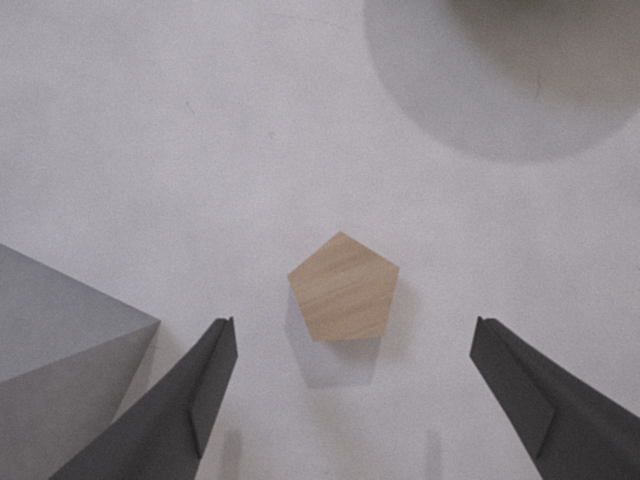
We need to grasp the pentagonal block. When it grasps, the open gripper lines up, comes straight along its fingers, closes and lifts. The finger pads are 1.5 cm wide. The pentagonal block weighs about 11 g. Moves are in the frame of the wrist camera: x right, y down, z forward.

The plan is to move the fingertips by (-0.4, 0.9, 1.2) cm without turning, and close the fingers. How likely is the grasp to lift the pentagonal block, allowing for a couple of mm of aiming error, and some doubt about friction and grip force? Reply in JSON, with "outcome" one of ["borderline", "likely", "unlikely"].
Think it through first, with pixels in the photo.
Open fingertips: (235, 351) and (444, 351)
Their height above the table: 2.1 cm
Way in: clear.
Between the pads: nothing. They close 0.5 cm short of it.
Answer: {"outcome": "unlikely"}
